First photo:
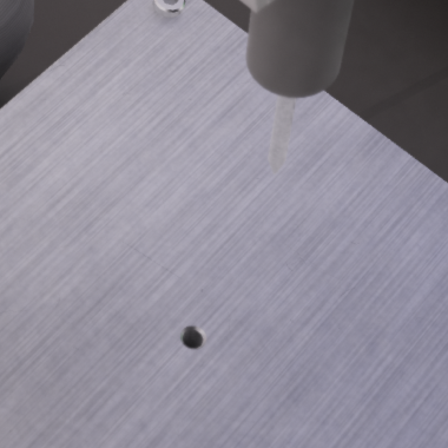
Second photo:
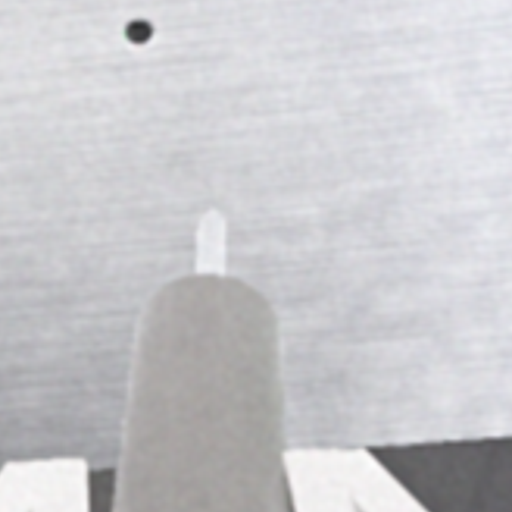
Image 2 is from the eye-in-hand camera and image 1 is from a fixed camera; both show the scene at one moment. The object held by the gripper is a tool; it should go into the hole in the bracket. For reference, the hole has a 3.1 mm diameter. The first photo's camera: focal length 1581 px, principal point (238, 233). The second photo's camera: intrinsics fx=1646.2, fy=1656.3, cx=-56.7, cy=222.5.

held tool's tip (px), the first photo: (274, 173)
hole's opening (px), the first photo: (193, 337)
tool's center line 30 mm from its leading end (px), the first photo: (298, 27)
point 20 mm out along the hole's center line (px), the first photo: (221, 271)
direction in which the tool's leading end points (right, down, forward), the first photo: [-0.07, 0.51, 0.86]
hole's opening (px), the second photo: (139, 34)
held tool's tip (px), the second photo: (212, 210)
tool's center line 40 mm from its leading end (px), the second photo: (203, 451)
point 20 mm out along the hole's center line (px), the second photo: (149, 114)
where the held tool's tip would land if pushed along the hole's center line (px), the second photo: (179, 31)
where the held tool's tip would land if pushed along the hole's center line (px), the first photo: (212, 318)

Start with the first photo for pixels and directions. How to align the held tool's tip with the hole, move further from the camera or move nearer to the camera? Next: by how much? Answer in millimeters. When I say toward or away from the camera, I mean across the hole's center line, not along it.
nearer, 4.1 mm

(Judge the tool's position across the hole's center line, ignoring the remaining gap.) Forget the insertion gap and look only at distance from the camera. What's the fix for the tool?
Move it toward the camera.

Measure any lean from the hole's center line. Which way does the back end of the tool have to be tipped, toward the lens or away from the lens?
Away from the lens

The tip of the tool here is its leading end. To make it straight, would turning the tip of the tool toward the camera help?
Yes

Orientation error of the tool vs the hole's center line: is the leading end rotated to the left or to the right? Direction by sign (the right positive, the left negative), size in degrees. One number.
8

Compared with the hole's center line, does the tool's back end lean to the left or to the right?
left
